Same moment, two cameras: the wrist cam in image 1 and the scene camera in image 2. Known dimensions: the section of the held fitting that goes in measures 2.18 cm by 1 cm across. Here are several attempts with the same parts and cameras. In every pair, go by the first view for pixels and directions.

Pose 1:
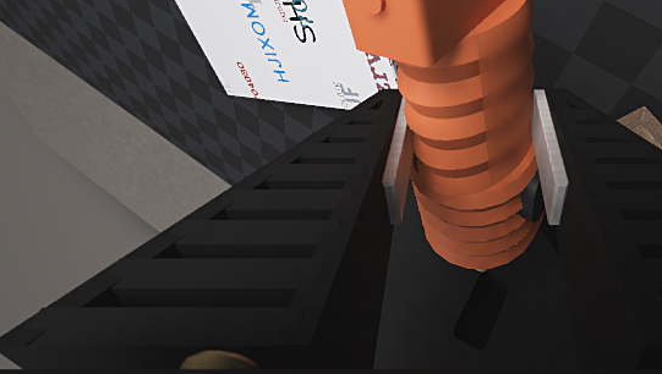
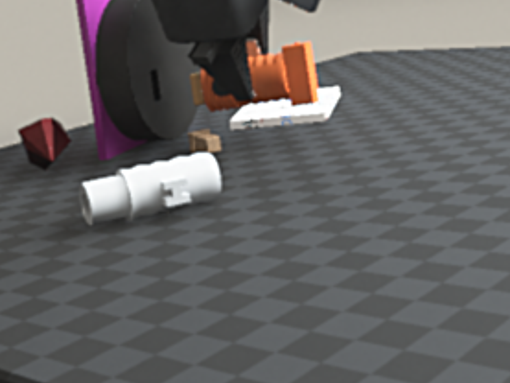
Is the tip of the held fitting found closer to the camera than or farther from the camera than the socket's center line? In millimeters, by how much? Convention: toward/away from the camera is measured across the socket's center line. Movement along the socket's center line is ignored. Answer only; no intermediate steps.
Farther, 5.0 mm
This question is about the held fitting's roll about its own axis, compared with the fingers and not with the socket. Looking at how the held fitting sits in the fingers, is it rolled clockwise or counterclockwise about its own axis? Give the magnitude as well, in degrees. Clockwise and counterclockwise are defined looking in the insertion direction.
Clockwise, 30 degrees
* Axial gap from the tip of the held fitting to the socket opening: 28.6 mm

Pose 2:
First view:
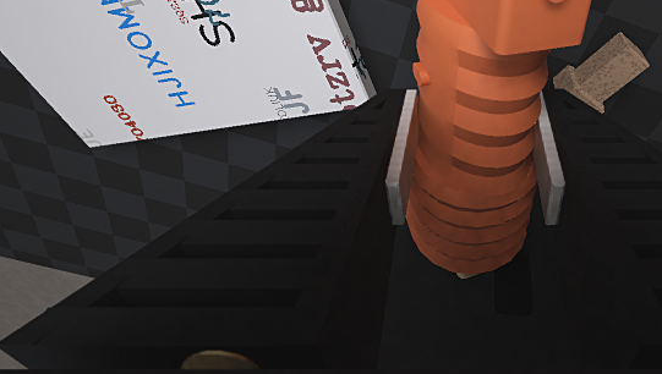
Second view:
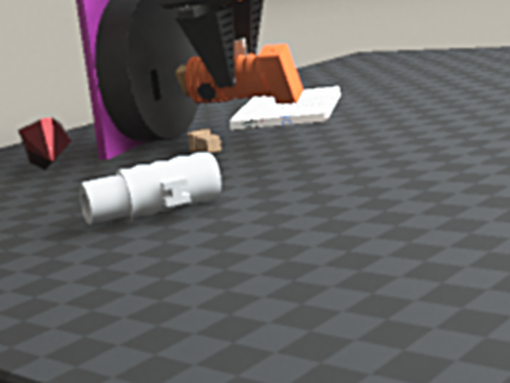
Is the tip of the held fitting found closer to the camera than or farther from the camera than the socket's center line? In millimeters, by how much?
Farther, 0.3 mm
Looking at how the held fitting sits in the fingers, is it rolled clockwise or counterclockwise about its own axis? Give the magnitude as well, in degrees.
Counterclockwise, 22 degrees
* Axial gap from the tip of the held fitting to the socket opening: 13.8 mm

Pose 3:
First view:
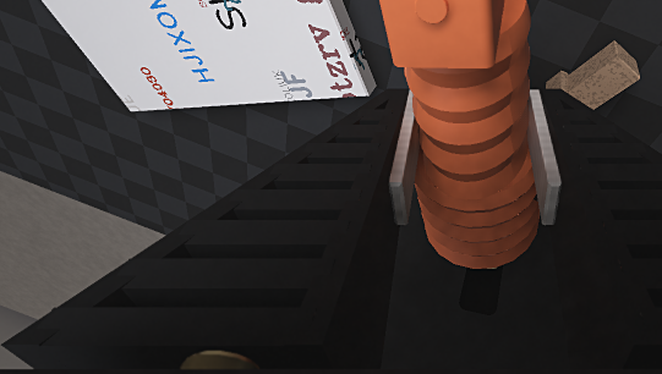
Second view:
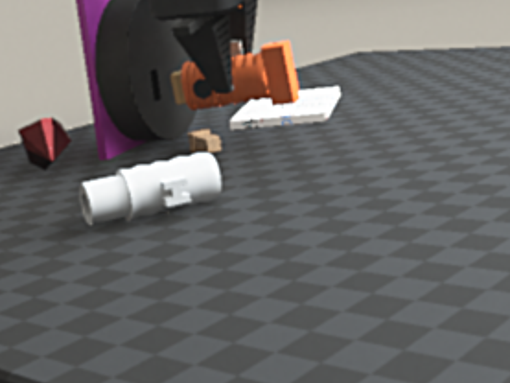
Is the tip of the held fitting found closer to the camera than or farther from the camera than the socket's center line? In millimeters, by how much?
Farther, 3.2 mm
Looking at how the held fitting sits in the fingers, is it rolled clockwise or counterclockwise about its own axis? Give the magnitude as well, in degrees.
Clockwise, 8 degrees
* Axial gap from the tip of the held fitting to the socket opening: 15.0 mm
